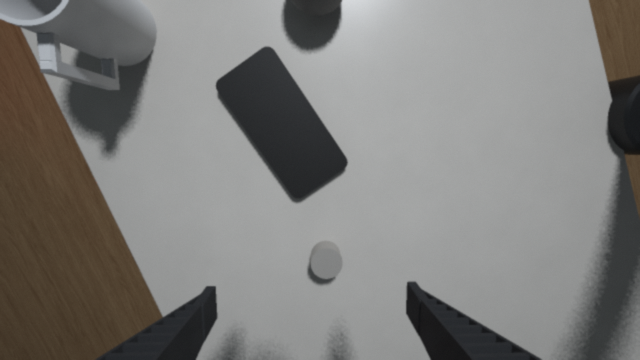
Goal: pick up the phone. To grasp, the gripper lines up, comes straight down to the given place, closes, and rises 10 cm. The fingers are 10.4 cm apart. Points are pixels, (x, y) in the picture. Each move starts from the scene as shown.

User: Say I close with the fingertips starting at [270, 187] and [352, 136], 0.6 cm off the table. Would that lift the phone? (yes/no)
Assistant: yes

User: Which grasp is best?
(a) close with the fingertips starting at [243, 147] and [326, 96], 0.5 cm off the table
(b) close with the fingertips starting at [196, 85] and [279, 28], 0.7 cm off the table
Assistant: (a)

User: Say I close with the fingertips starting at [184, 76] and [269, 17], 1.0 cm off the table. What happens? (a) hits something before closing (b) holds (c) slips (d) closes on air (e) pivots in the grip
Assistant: d

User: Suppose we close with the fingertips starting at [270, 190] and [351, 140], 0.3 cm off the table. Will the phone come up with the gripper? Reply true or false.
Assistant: true

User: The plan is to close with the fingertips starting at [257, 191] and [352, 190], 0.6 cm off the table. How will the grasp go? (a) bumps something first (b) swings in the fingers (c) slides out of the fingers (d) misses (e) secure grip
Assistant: c

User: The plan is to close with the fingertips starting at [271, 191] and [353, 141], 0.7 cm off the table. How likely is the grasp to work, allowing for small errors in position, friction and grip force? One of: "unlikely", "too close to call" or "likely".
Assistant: too close to call
